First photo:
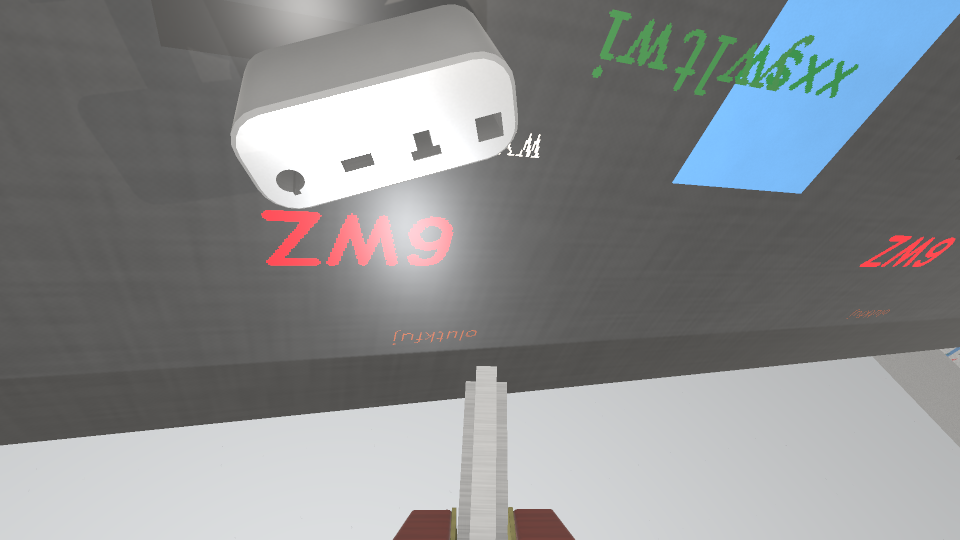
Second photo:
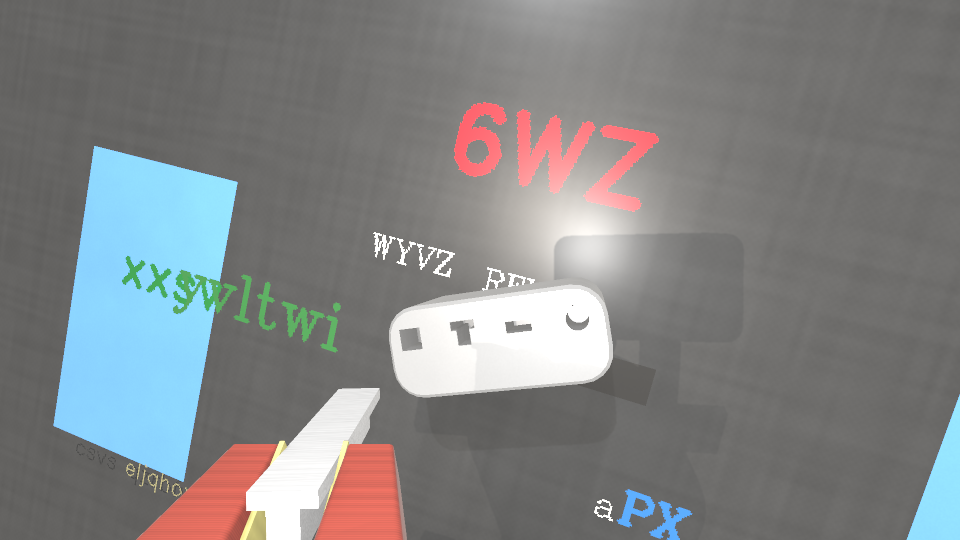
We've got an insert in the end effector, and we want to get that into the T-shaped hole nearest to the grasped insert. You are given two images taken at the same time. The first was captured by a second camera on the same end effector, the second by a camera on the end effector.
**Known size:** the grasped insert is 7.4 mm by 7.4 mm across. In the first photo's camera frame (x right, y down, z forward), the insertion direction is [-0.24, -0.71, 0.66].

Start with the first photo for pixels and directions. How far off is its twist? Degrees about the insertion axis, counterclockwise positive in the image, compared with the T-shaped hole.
-8.3
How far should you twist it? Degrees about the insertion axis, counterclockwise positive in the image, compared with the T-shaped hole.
+8.3
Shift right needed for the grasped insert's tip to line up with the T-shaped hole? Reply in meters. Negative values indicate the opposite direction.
+0.0015
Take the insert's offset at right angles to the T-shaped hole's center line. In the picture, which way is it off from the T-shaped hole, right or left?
left
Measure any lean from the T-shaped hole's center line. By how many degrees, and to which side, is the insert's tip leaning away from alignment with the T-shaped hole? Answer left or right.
15.7 degrees, right
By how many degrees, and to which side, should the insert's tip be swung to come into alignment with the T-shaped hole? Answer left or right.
15.7 degrees, left
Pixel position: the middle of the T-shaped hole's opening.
[424, 144]
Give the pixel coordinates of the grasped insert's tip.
[486, 376]
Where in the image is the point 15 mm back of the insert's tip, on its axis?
[484, 463]
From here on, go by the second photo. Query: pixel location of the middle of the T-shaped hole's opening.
[463, 333]
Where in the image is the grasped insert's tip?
[359, 408]
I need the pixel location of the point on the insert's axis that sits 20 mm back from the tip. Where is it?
[328, 456]
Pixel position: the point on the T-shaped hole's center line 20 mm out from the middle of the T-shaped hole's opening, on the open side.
[445, 345]
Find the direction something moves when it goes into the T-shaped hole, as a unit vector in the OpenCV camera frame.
[0.23, -0.05, 0.97]
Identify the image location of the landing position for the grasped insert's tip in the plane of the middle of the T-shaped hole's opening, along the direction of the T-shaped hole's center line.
[467, 332]
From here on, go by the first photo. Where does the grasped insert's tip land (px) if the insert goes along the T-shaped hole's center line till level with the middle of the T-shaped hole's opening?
[419, 146]
